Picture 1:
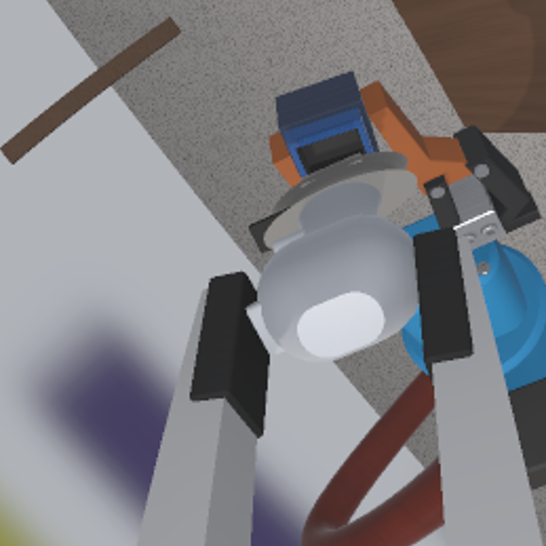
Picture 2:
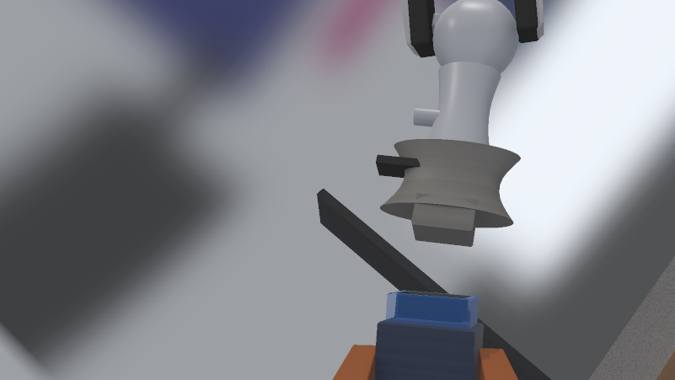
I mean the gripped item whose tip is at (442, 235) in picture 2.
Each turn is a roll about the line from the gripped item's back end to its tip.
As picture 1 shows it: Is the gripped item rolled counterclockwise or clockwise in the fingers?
counterclockwise

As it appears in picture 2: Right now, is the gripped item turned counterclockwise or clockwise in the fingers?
clockwise
